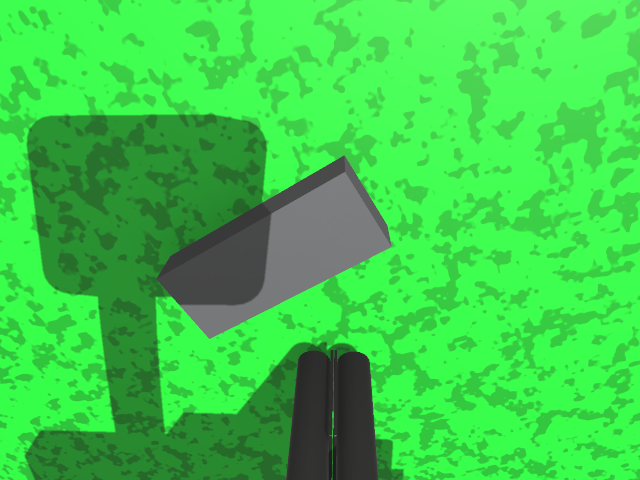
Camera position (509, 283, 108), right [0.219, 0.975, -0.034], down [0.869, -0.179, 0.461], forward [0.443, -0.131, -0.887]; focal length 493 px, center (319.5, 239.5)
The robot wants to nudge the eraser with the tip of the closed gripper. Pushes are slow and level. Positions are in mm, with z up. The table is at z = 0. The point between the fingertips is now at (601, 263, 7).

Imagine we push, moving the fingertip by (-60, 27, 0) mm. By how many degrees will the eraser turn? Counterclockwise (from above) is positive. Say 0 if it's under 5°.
32
